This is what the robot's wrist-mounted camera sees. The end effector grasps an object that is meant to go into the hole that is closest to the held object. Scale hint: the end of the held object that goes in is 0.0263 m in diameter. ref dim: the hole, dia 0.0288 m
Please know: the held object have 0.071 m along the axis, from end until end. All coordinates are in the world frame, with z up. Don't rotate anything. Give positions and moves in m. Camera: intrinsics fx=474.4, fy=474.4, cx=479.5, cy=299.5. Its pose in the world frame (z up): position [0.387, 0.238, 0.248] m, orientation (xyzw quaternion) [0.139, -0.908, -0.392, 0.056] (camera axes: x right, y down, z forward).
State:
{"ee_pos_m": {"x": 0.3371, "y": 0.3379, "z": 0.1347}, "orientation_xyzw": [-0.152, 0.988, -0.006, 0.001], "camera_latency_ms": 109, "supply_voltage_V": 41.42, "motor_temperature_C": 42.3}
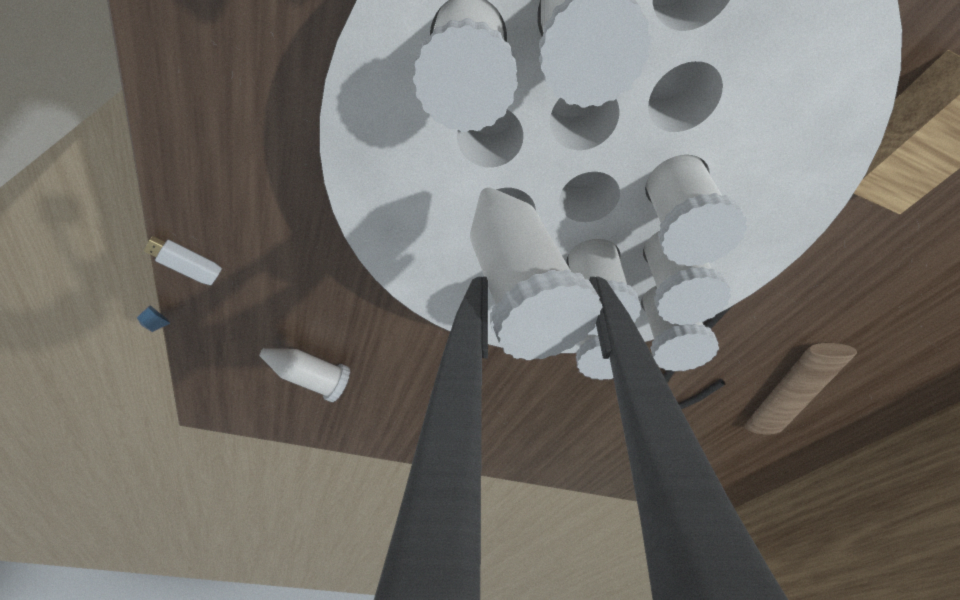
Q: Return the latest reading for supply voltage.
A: 41.42 V
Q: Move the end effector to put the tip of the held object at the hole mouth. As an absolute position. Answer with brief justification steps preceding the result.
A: Now at {"x": 0.3371, "y": 0.3379, "z": 0.1347}
Move by {"x": 0.0011, "y": -0.0075, "z": -0.0315}
x: 0.3371 + 0.0011 = 0.3382
y: 0.3379 - 0.0075 = 0.3304
z: 0.1347 - 0.0315 = 0.1032
Final answer: {"x": 0.3382, "y": 0.3304, "z": 0.1032}
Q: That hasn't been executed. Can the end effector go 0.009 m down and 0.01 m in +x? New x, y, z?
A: {"x": 0.3471, "y": 0.3379, "z": 0.1257}
